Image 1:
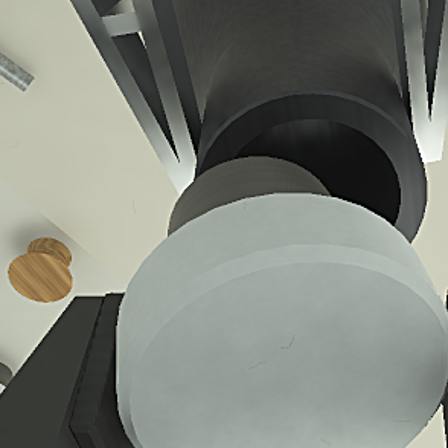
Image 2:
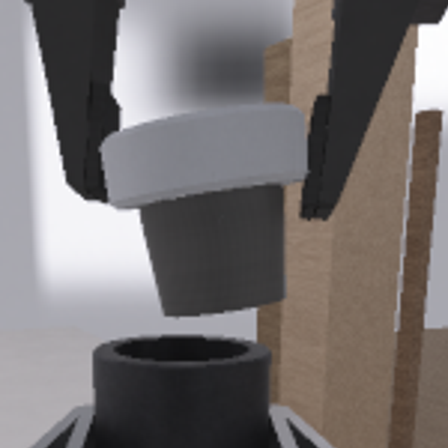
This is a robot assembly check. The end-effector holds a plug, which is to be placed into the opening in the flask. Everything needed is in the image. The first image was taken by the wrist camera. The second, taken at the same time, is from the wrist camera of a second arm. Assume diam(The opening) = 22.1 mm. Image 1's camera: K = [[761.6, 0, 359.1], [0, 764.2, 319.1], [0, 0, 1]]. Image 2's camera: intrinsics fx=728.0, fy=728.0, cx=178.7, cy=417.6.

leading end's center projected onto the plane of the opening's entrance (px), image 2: (223, 350)
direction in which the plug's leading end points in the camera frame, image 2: [0.15, 0.96, 0.24]
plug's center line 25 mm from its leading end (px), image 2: (201, 138)
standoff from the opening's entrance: 0.7 cm
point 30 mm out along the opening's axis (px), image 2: (181, 151)
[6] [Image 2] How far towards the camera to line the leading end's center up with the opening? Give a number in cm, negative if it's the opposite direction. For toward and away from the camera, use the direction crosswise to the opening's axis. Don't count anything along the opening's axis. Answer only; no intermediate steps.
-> -0.1
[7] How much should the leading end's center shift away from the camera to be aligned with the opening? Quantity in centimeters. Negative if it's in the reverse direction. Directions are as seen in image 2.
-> 0.1
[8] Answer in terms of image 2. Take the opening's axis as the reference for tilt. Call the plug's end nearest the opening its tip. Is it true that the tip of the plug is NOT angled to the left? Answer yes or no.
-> yes
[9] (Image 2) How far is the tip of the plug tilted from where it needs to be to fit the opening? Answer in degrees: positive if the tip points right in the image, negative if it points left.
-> +9°
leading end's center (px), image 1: (254, 234)
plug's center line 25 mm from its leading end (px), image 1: (293, 381)
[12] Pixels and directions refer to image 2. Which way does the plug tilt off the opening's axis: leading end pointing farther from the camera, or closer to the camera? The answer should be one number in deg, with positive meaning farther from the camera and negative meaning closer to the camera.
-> -1
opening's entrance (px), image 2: (181, 348)
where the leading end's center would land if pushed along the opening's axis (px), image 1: (255, 202)
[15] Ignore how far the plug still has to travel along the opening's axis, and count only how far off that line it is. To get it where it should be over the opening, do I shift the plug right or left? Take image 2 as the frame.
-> left
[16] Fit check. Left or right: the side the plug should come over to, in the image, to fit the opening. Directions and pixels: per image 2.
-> Left
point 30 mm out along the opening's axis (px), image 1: (326, 370)
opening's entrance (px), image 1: (312, 203)
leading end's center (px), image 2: (224, 305)
